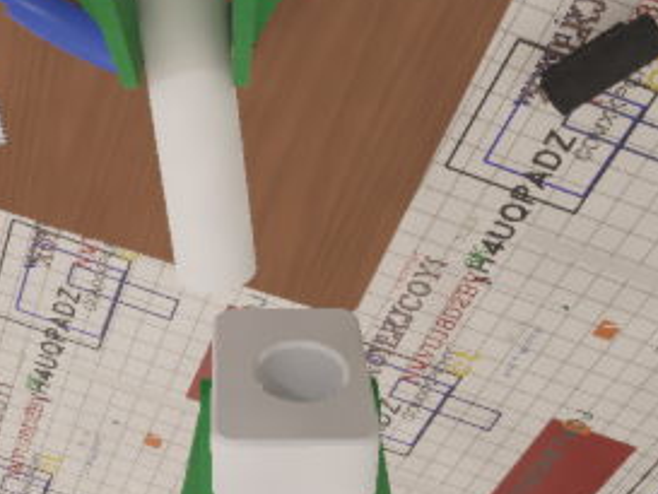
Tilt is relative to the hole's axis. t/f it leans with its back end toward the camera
false

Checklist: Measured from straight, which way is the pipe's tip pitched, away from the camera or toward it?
The tip is pitched 3° toward the camera.

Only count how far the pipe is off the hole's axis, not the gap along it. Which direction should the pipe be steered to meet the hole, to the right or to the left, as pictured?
It should be steered to the right.

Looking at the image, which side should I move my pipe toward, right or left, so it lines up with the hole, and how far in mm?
Right, 16.5 mm

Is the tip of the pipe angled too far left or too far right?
Too far right

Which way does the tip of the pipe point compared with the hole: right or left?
Right

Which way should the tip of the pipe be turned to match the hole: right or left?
Left

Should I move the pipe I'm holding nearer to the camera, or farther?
I should move it farther.

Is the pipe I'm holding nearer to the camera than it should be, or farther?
It's nearer than it should be.

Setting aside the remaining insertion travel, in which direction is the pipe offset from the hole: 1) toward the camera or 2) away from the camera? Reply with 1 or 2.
1
